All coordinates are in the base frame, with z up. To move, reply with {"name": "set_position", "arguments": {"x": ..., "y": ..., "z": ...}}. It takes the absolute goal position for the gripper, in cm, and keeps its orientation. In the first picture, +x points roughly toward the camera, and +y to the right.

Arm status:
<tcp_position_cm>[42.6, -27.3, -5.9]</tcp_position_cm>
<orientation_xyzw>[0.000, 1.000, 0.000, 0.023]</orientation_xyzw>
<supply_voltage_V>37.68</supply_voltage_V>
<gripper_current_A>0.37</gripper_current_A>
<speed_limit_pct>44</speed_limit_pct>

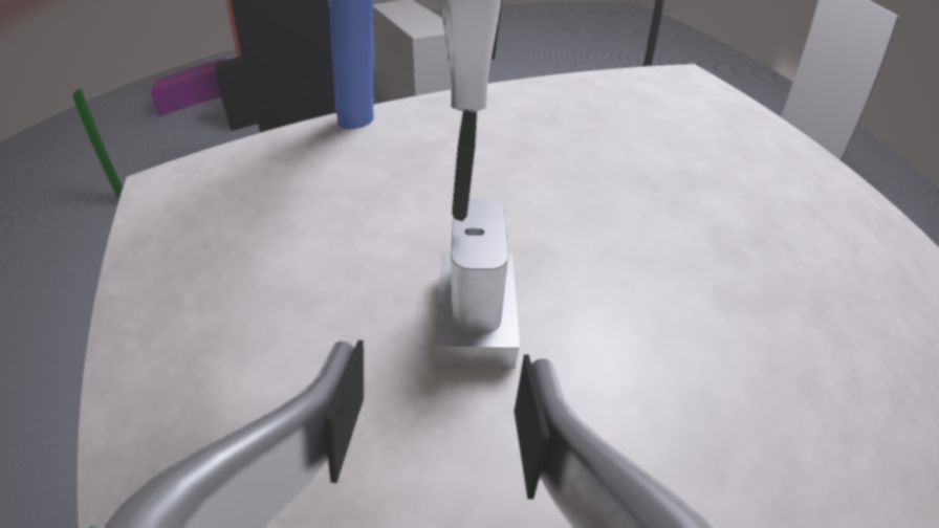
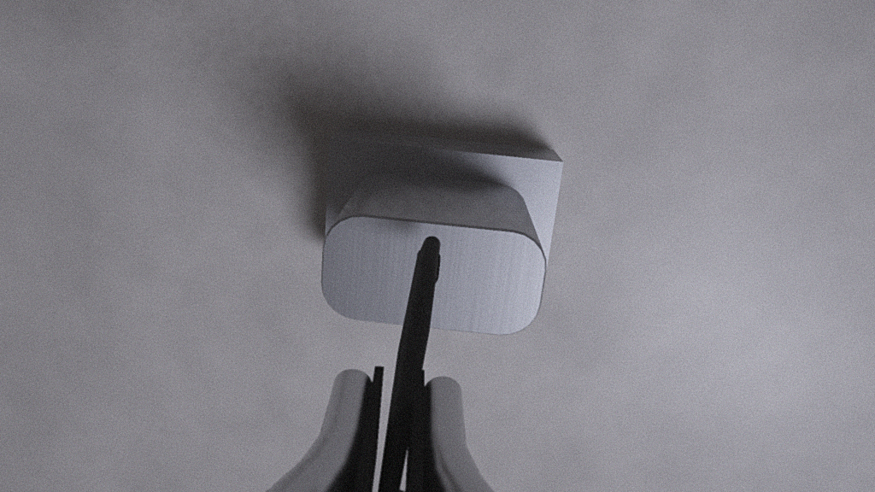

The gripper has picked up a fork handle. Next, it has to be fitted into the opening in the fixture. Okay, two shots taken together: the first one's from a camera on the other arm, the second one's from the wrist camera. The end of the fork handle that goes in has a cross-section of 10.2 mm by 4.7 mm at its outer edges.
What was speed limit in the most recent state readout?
44%
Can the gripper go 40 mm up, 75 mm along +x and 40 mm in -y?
{"name": "set_position", "arguments": {"x": 50.1, "y": -31.3, "z": -1.9}}
